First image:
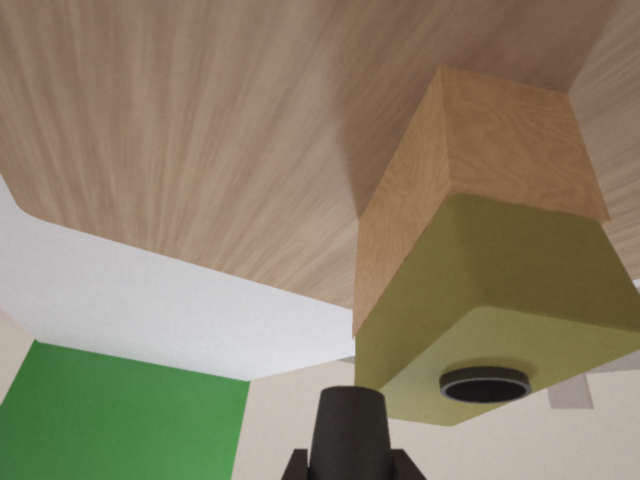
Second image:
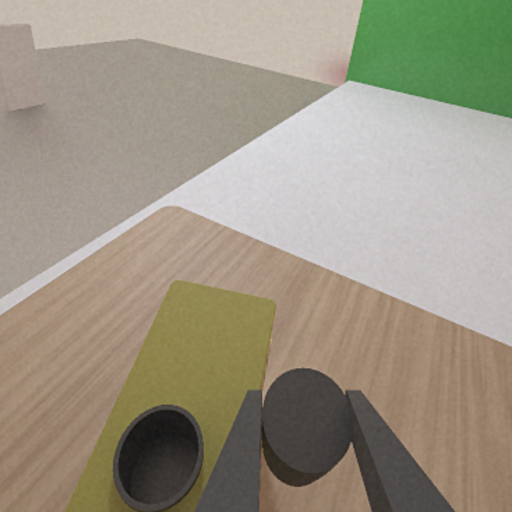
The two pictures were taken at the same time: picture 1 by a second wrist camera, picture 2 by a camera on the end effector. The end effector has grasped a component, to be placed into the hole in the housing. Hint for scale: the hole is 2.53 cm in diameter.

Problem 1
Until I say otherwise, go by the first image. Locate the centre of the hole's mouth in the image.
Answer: (484, 392)

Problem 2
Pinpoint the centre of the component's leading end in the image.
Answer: (352, 395)

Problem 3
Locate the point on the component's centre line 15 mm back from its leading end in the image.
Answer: (350, 445)

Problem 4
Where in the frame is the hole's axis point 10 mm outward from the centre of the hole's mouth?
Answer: (490, 424)

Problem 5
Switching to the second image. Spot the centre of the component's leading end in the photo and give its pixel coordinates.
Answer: (295, 444)

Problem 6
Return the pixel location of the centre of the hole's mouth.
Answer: (159, 452)

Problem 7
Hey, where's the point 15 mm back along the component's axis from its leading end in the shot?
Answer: (302, 428)

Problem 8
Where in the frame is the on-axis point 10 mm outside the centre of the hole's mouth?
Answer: (156, 443)

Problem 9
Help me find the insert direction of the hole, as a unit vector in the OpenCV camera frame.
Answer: [-0.09, 0.78, 0.62]

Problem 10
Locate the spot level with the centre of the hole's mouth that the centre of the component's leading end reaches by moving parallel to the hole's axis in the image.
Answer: (293, 448)

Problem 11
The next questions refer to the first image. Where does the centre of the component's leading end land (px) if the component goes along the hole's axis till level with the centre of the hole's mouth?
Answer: (352, 381)

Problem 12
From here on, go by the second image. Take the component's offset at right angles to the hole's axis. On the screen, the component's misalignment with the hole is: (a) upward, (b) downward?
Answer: (a) upward

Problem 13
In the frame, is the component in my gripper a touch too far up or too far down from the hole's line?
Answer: up

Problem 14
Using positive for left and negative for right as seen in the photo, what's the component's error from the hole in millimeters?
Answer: -44.4 mm
